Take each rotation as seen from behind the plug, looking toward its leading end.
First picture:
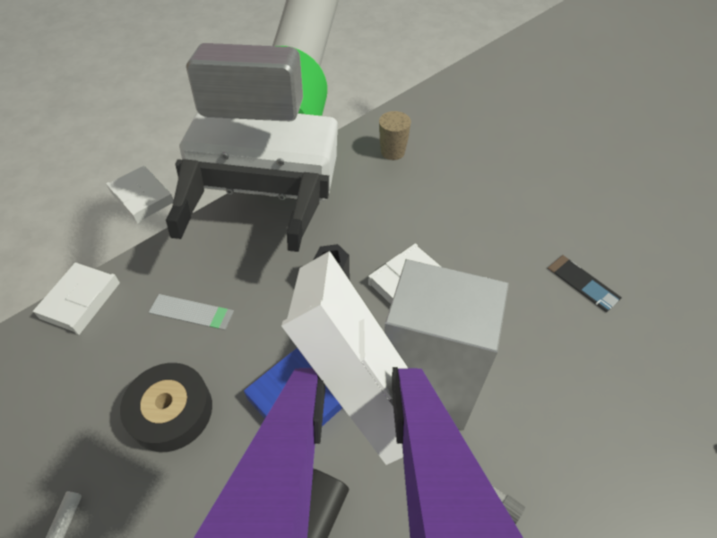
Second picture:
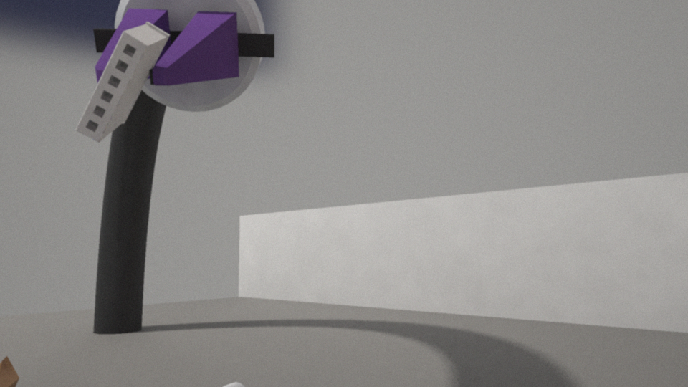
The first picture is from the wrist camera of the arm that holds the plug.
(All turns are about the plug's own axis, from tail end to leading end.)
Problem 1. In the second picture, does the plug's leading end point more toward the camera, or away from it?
toward
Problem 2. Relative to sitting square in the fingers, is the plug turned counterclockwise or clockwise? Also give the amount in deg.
counterclockwise, 31.1°
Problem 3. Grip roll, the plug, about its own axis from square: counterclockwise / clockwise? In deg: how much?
counterclockwise, 31.1°
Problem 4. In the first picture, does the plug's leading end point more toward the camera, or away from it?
away
